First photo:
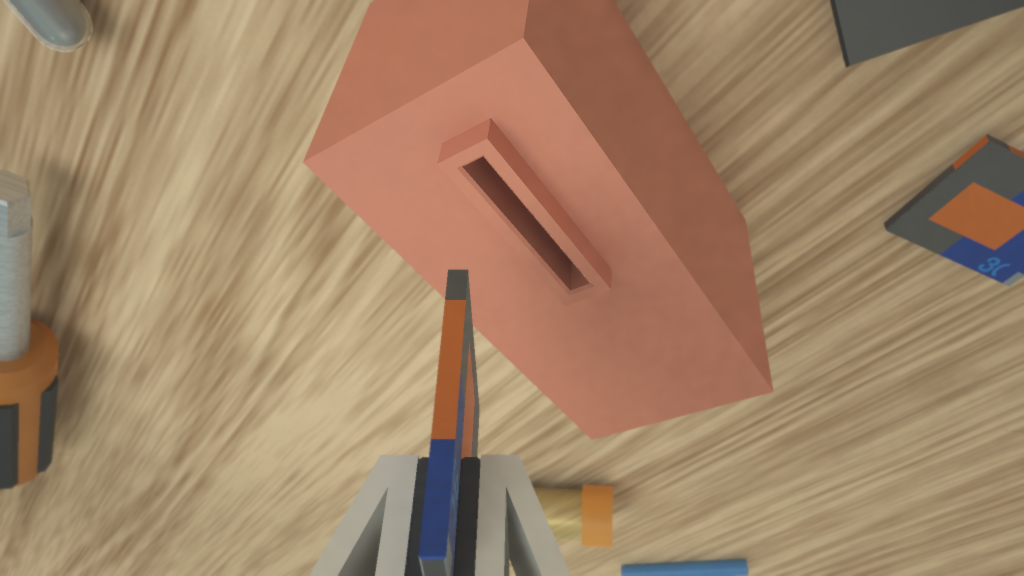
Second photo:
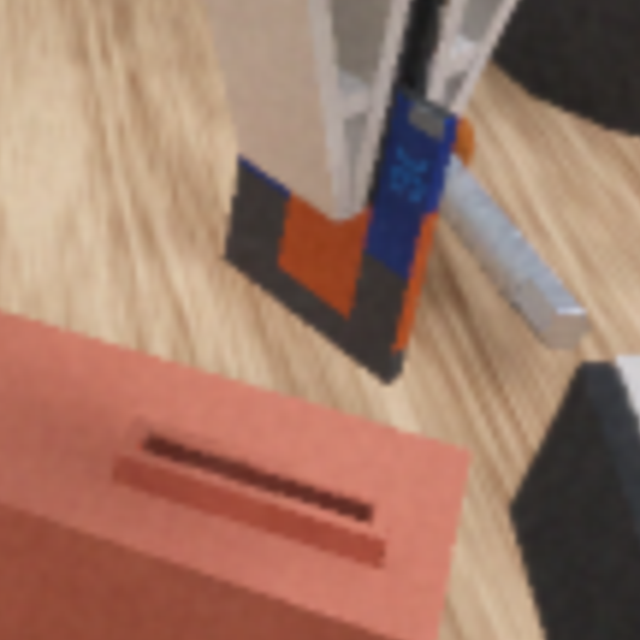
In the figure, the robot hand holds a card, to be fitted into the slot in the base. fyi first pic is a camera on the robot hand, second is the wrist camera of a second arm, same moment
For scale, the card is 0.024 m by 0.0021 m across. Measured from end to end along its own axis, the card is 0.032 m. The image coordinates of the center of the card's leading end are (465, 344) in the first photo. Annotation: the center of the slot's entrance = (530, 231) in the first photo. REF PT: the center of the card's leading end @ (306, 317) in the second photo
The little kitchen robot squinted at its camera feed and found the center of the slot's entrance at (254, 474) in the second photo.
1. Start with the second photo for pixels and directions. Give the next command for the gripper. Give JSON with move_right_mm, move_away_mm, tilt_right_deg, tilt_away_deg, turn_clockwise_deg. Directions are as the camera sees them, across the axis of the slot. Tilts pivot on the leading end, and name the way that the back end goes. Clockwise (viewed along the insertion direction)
{"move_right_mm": -2.4, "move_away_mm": -6.0, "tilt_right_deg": 0, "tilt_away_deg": 6, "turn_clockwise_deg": -33}
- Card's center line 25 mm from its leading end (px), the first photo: (450, 548)
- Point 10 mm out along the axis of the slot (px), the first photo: (523, 289)
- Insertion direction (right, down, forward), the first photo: [0.09, -0.74, 0.67]
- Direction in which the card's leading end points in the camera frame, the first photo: [0.01, -0.70, 0.71]
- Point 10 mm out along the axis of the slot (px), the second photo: (268, 400)
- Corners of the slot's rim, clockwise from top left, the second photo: (148, 431), (374, 502), (369, 521), (140, 447)
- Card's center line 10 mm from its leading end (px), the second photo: (320, 242)
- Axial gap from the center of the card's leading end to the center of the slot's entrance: 17.2 mm
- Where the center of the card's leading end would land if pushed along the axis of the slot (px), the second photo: (282, 445)
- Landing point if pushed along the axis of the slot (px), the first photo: (482, 239)
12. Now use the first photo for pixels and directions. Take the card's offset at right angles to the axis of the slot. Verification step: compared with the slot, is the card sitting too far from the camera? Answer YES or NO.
YES
